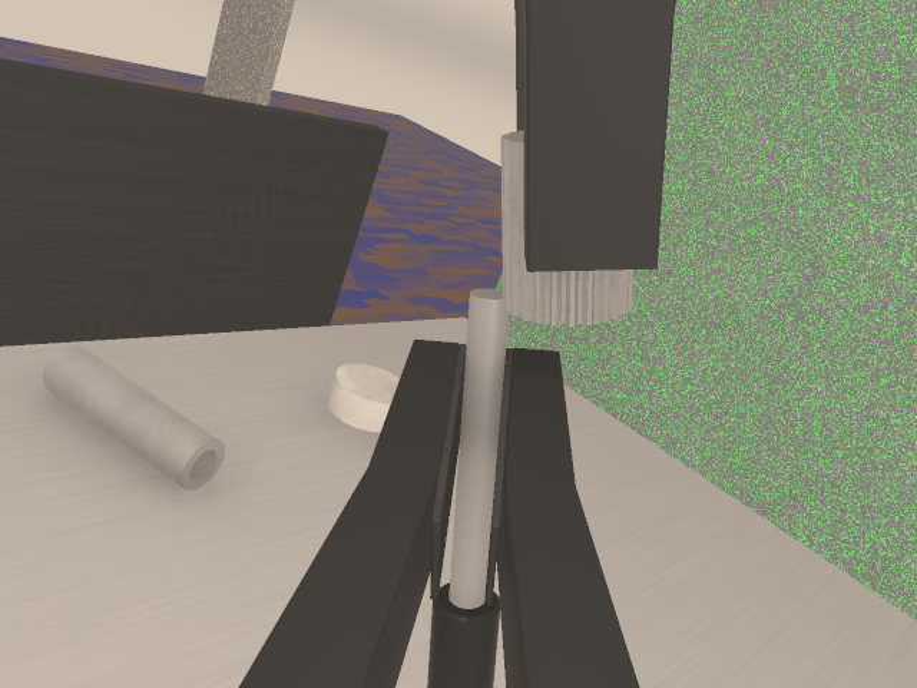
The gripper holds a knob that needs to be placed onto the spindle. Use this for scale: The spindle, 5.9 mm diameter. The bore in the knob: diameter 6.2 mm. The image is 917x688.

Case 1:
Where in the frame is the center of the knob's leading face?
(567, 304)

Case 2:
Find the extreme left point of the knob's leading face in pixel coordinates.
(508, 304)

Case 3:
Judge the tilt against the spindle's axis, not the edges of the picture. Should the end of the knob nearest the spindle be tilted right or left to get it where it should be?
left

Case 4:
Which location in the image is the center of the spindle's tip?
(490, 293)

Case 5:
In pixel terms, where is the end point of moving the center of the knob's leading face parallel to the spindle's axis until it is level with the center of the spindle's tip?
(566, 311)

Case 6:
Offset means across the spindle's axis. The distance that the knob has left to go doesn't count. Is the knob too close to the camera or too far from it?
Too close

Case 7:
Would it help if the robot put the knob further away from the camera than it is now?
Yes

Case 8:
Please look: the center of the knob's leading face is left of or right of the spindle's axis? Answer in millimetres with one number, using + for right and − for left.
+10.9

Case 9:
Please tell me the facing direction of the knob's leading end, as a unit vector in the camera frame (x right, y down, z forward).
[0.03, 0.93, 0.36]

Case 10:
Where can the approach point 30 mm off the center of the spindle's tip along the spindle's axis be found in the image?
(506, 77)

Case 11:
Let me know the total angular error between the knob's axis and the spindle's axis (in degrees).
6 degrees
